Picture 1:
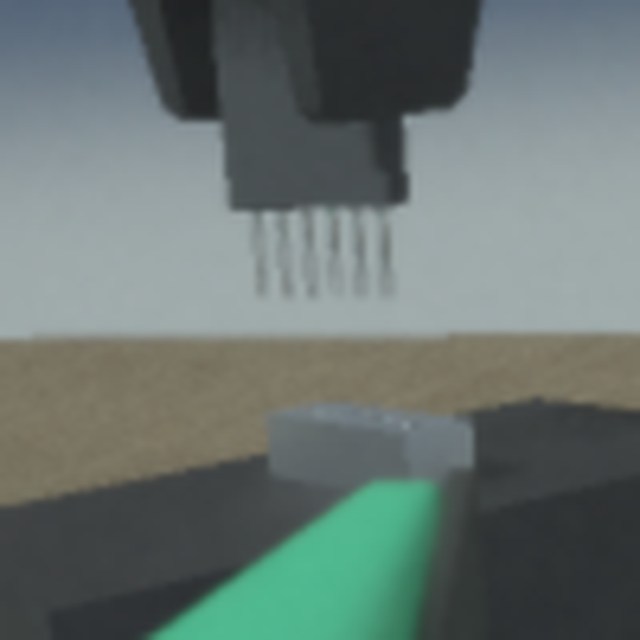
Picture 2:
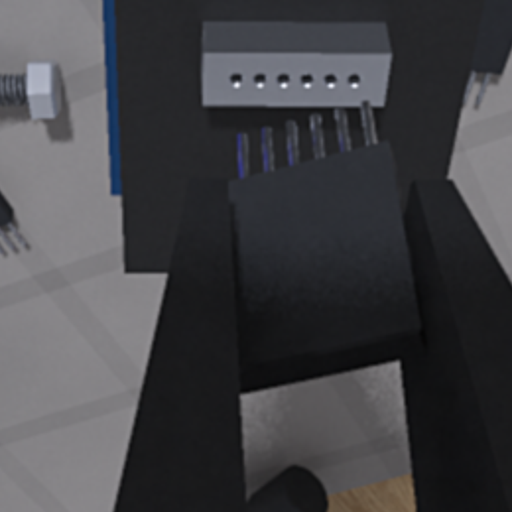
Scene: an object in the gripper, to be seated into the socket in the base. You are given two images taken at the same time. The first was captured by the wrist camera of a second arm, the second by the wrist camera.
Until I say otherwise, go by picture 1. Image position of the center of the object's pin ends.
[325, 296]
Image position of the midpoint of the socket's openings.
[366, 416]
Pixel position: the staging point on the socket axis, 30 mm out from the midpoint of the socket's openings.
[340, 72]
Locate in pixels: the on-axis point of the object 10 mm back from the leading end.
[316, 180]
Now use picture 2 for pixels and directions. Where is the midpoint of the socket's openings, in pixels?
[295, 80]
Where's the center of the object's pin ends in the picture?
[302, 120]
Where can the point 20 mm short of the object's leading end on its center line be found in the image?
[318, 267]
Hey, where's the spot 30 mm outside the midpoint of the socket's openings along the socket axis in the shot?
[316, 286]
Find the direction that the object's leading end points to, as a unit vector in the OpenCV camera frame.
[0.00, -0.70, 0.71]
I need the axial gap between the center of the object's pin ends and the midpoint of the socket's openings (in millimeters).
11.1
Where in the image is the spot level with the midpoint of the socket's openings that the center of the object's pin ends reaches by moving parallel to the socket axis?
[295, 52]
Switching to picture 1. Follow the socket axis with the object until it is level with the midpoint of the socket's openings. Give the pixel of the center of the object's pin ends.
[334, 423]
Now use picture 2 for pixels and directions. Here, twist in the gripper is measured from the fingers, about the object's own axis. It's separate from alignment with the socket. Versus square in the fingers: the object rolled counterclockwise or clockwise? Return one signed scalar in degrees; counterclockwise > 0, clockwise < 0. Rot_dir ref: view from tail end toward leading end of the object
20
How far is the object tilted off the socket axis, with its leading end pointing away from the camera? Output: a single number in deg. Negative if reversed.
0
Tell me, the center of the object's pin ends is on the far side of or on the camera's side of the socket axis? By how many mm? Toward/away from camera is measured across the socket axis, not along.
3.6 mm to the camera's side
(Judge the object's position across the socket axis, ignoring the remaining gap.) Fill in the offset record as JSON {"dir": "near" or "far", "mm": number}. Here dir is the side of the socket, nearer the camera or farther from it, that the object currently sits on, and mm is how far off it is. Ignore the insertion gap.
{"dir": "near", "mm": 3.6}
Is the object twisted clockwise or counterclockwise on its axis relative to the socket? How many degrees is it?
20° counterclockwise
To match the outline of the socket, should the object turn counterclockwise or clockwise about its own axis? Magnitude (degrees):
20° clockwise
